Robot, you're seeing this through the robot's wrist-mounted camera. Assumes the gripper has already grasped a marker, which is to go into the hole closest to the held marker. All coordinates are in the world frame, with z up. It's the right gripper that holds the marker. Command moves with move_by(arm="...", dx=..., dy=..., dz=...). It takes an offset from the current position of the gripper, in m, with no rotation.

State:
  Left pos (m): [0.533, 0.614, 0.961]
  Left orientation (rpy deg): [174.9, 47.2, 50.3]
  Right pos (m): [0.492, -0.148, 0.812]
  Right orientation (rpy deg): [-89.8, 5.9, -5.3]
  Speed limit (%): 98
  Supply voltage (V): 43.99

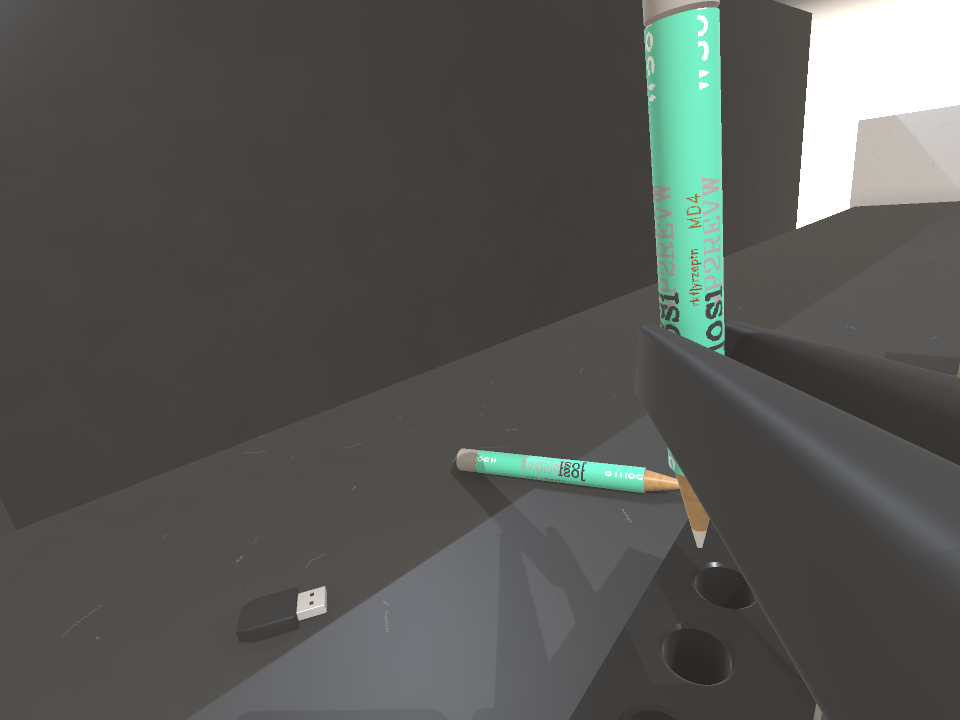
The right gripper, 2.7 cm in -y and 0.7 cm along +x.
move_by(arm="right", dx=0.007, dy=-0.027, dz=0.000)
